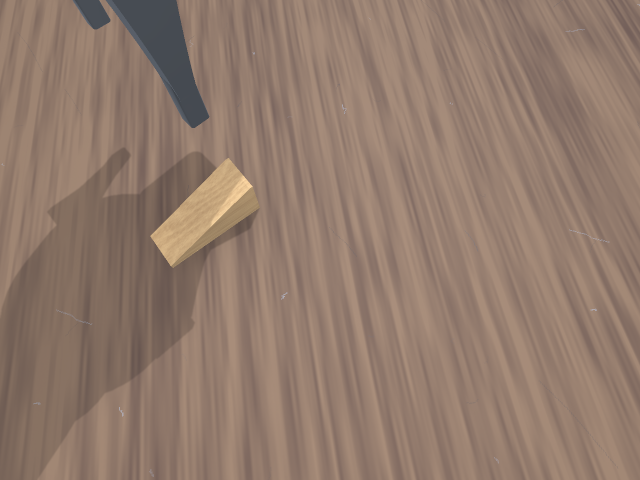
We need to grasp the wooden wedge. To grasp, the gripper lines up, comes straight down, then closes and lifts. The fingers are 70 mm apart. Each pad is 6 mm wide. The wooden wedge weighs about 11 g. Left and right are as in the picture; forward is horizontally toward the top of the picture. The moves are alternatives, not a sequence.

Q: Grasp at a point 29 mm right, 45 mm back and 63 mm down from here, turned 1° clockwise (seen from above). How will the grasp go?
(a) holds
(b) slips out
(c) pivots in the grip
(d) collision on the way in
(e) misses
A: a

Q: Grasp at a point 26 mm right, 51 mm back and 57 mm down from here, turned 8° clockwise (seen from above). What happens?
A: It's held firmly, and lifts cleanly.

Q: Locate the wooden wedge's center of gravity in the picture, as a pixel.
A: (214, 208)

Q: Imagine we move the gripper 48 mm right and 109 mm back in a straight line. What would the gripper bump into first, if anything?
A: Nothing

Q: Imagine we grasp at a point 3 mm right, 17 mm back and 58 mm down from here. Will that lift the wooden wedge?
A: No.

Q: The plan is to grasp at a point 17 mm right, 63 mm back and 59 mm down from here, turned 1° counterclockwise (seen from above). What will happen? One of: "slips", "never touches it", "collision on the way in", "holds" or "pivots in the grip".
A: holds

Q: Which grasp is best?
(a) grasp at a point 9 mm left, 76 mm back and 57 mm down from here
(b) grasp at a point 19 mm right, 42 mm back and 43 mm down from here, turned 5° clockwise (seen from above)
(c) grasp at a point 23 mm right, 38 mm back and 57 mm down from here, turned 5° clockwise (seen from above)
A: (c)

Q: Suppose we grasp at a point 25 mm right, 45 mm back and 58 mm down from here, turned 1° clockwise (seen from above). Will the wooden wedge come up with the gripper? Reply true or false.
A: true

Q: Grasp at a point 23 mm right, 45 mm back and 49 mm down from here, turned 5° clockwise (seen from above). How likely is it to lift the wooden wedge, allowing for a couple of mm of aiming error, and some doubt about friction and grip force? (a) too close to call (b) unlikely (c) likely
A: a

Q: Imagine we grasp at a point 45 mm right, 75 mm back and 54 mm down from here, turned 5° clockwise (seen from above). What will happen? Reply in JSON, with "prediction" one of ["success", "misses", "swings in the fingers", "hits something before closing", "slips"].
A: {"prediction": "hits something before closing"}
